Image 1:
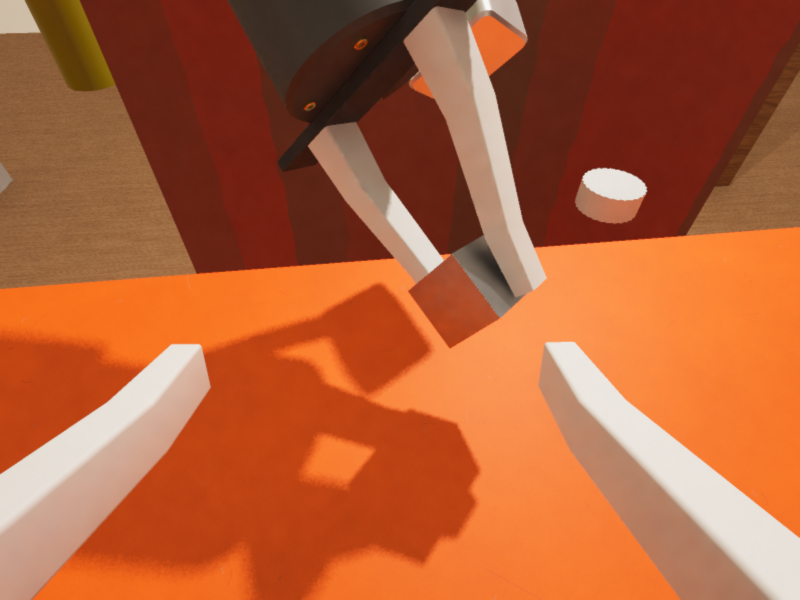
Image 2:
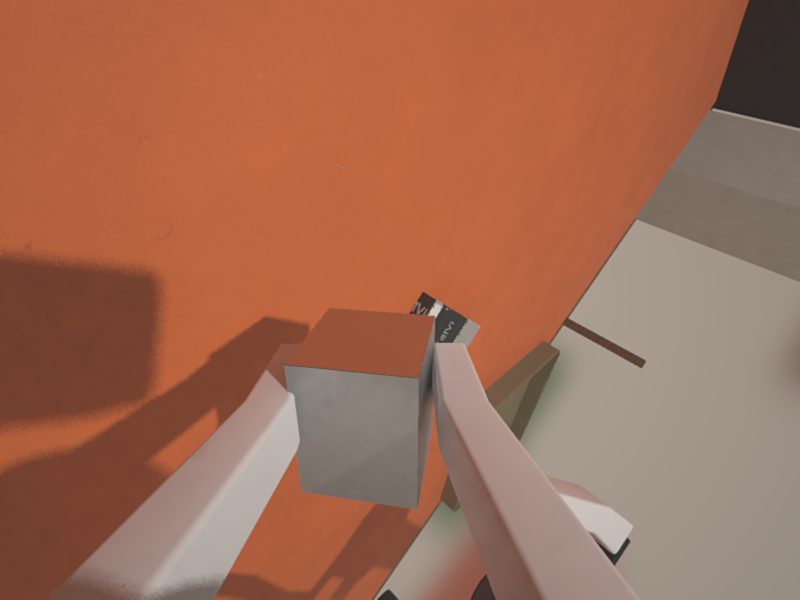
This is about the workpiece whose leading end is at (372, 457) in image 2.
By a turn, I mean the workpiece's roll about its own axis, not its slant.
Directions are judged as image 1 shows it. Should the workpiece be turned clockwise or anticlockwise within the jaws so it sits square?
clockwise
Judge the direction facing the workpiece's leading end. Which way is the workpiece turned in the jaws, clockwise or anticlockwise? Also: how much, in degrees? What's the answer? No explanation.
11° anticlockwise
